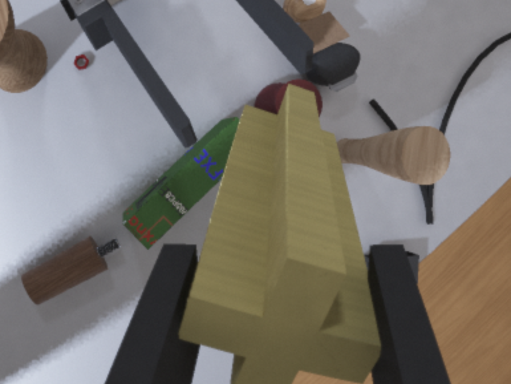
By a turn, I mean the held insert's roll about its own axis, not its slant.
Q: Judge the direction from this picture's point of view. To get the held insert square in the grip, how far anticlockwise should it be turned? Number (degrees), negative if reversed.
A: 19

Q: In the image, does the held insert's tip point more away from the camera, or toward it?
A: Away

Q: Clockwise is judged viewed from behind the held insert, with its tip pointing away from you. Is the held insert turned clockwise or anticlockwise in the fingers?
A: Clockwise

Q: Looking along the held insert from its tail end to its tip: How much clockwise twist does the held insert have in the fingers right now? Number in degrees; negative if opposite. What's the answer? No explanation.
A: 19
